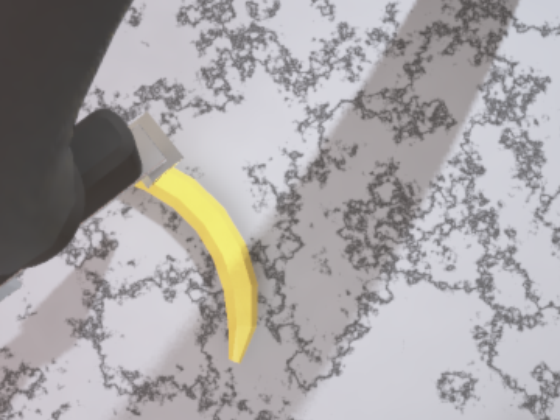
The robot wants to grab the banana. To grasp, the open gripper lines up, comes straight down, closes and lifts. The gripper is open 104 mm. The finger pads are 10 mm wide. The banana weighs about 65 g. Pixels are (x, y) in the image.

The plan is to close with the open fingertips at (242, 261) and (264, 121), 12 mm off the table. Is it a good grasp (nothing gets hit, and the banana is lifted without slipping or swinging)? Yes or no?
No
